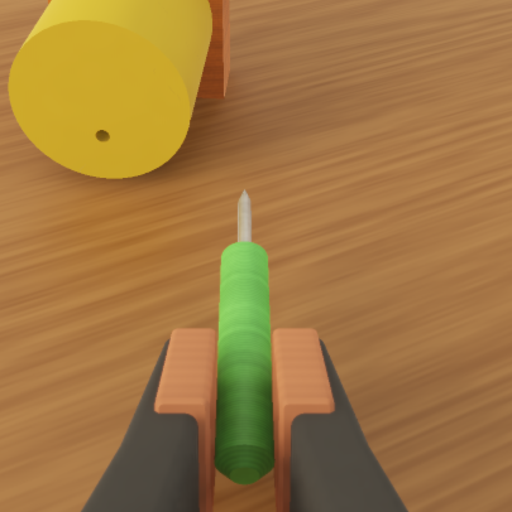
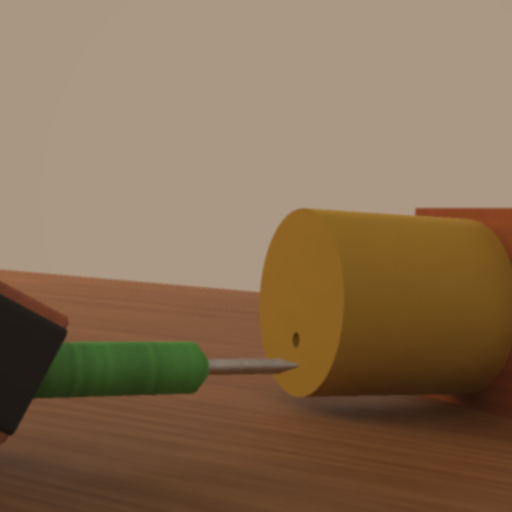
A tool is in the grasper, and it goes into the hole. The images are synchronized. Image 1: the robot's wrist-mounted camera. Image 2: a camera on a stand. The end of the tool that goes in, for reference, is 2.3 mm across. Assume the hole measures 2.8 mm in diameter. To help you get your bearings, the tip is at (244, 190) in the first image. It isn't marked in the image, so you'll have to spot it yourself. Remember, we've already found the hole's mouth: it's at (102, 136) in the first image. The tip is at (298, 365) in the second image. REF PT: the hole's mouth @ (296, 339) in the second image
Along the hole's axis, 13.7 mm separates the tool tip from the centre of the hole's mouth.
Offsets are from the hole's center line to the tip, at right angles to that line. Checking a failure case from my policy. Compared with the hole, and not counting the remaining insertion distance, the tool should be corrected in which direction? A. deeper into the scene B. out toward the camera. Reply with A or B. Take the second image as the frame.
A
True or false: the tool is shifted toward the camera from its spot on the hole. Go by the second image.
True
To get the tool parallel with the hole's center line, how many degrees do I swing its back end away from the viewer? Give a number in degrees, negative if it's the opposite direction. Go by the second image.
4.7
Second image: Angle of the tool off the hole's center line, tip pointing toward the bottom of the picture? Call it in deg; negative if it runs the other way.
-0.6
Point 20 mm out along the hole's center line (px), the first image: (77, 199)
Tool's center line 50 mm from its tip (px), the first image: (244, 424)
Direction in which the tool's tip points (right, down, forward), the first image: [0.00, -0.63, 0.78]
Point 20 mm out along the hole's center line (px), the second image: (193, 339)
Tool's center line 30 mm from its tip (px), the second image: (115, 368)
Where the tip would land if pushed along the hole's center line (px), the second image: (374, 365)
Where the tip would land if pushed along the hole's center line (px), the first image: (250, 147)
